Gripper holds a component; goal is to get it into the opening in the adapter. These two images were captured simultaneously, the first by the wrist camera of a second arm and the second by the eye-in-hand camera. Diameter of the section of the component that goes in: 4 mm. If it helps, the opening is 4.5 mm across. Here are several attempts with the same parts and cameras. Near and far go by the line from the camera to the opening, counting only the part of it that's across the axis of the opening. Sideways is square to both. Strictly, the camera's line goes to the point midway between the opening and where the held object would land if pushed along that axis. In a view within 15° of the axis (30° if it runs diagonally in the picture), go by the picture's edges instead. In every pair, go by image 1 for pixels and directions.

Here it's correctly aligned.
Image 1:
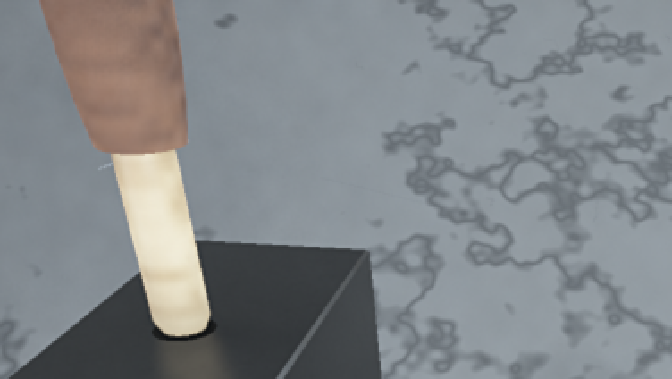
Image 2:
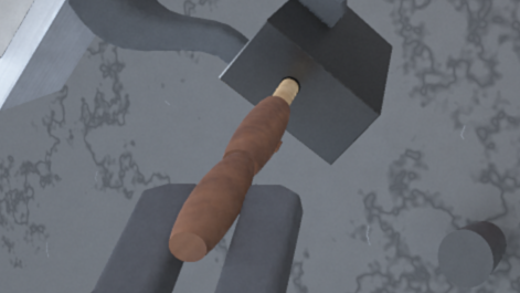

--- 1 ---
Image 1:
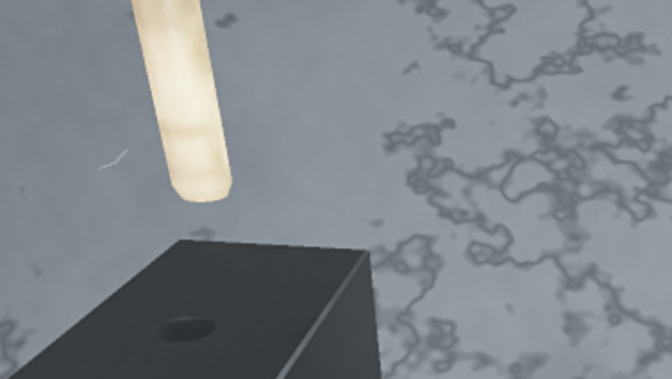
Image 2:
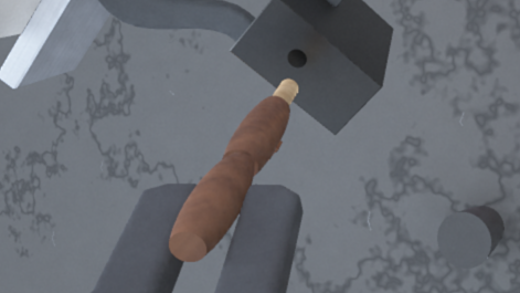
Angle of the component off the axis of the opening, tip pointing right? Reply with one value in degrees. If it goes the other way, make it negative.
0.0
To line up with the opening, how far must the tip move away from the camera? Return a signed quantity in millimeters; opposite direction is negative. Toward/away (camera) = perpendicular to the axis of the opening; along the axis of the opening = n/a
-1.1
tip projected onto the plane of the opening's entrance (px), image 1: [229, 317]

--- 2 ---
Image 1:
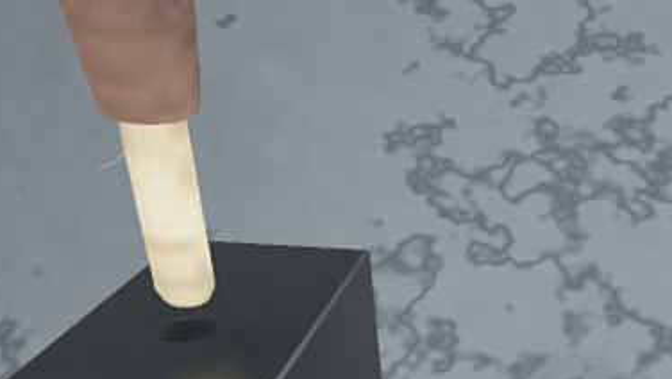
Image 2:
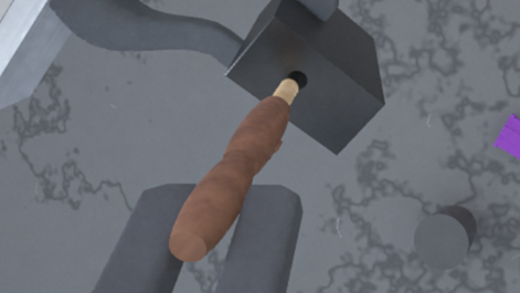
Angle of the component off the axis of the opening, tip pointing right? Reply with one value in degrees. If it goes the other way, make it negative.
-1.3
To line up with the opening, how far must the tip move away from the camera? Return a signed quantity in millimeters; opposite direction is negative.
1.2
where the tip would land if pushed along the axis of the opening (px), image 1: [196, 333]

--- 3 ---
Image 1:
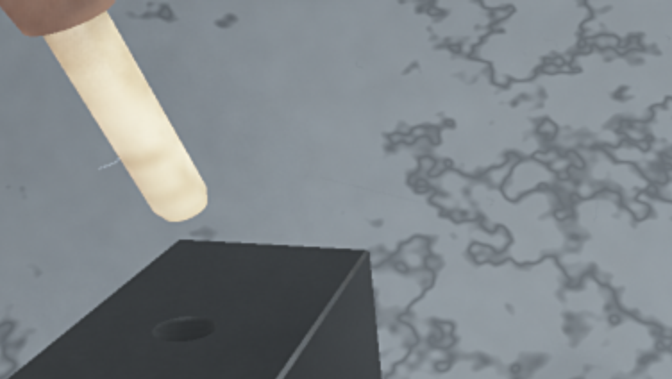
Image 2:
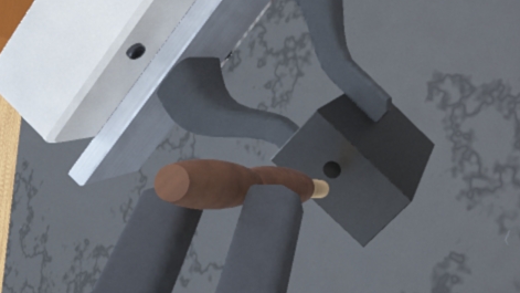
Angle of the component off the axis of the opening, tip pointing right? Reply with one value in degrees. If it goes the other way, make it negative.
18.2
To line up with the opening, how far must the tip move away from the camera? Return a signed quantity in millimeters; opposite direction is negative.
-0.6
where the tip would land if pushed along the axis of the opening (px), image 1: [210, 322]

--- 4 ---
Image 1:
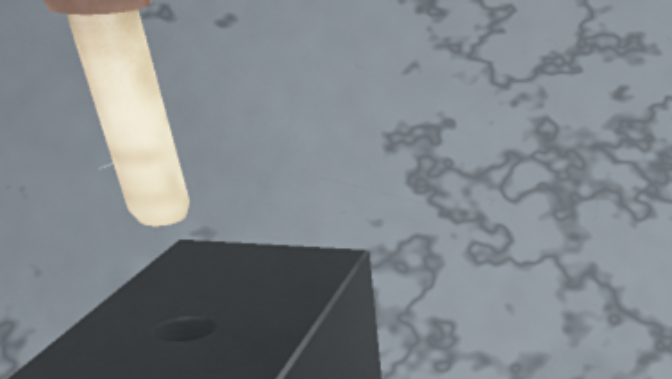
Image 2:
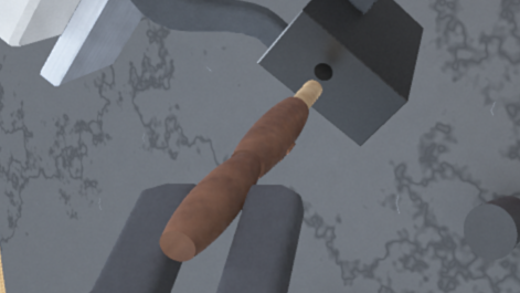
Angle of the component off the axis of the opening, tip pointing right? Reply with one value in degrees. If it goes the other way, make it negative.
3.1
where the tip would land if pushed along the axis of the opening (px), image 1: [188, 328]
